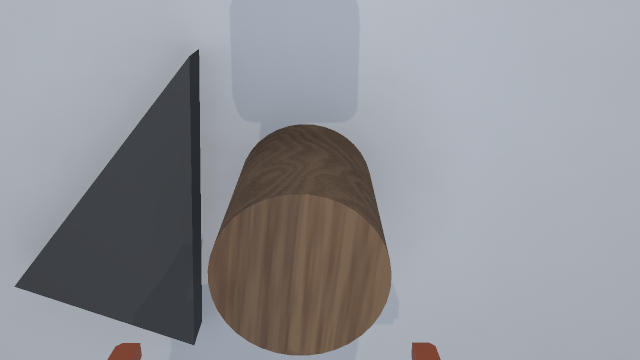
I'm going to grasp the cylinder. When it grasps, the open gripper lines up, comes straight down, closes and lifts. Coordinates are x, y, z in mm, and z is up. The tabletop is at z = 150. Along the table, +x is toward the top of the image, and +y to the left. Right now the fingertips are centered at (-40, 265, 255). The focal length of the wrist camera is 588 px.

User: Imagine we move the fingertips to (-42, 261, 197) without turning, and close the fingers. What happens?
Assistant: It's held firmly, and lifts cleanly.

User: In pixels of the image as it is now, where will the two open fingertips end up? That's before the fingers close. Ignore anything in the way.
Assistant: (207, 239) and (398, 239)

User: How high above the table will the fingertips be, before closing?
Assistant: 47 mm

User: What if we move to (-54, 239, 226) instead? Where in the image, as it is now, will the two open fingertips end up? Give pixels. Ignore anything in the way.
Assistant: (266, 326) and (484, 325)

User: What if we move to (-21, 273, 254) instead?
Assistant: (93, 271) and (378, 271)
